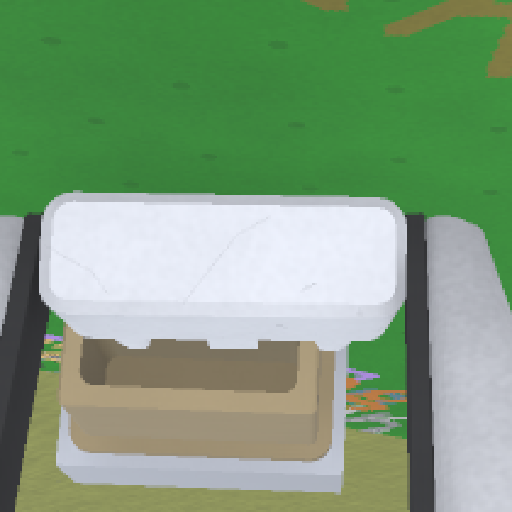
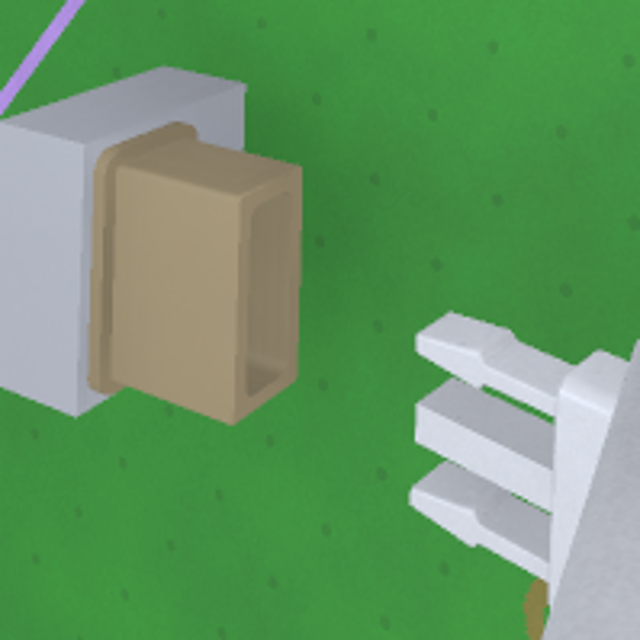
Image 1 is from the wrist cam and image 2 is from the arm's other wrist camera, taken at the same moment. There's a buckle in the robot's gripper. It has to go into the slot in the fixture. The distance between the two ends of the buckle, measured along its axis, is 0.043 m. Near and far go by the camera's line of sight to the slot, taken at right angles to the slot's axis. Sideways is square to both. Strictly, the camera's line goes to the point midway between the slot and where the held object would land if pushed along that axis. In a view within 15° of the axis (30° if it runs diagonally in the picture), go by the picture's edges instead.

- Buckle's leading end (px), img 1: [234, 316]
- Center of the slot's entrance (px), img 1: [190, 355]
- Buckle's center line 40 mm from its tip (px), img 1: [225, 258]
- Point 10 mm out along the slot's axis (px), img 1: [183, 337]
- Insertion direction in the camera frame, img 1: [-0.03, 0.34, 0.94]
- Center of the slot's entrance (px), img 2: [269, 292]
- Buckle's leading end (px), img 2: [431, 407]
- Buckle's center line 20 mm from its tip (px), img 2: [554, 468]
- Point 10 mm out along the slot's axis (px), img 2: [324, 309]
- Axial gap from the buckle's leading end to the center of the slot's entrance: 29.8 mm
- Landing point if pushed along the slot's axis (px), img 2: [258, 348]
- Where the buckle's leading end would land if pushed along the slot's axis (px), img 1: [247, 372]

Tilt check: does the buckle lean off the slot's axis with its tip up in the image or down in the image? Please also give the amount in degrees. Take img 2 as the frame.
Up, 5 degrees

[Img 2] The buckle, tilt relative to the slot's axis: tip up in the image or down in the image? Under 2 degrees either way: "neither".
Up

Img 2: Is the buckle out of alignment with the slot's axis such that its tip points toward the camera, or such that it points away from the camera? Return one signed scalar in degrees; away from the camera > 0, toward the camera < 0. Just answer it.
4

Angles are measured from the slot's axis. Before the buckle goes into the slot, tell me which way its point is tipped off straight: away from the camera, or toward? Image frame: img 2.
Away

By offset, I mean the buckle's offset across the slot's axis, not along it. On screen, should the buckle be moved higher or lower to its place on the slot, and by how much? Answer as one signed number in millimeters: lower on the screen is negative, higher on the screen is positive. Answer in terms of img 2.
+7.0 mm

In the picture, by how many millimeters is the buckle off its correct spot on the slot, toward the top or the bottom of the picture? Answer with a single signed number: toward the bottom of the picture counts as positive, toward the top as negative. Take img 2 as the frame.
+7.0 mm

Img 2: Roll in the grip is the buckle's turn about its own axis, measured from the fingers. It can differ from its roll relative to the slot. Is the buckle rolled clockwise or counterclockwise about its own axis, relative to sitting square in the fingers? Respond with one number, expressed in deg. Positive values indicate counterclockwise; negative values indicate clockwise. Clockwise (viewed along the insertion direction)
0

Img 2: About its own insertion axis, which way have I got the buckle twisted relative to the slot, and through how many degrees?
Counterclockwise, through 2 degrees.

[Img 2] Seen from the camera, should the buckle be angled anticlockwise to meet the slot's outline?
No
